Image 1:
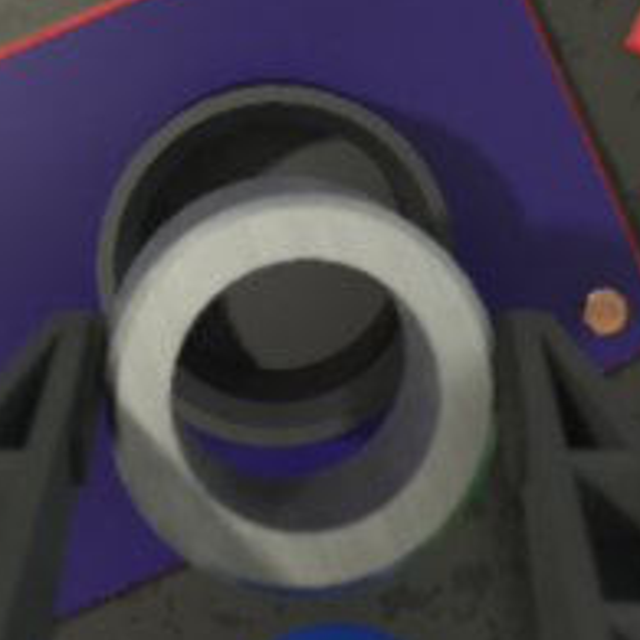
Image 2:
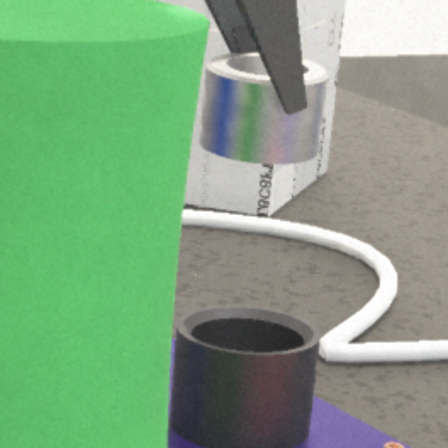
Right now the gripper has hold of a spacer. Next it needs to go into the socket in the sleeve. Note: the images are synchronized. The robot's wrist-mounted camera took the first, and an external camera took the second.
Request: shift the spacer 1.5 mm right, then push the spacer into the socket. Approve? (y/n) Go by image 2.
No. Tilt the spacer's rear end 3.3° away from the camera, pivoting on its leading end. Then make that move, and slide it straight in.
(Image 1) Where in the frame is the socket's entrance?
(276, 264)
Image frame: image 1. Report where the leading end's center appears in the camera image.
(285, 354)
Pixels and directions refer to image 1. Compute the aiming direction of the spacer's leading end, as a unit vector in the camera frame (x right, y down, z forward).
[-0.10, 0.08, 0.99]
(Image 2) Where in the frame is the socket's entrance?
(248, 329)
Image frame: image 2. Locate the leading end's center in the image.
(258, 146)
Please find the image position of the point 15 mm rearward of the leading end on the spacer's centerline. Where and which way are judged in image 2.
(266, 77)
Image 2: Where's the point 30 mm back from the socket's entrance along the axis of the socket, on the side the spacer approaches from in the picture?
(260, 202)
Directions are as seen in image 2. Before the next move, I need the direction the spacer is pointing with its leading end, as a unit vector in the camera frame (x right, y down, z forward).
[-0.07, 0.87, 0.48]
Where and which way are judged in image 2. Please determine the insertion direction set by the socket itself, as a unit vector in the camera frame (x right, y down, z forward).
[-0.05, 0.90, 0.43]
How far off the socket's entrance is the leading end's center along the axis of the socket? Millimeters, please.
42.5 mm
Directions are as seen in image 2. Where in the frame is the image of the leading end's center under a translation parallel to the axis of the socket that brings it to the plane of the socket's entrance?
(241, 329)
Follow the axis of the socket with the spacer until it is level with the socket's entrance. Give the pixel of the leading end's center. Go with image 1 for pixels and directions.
(277, 282)
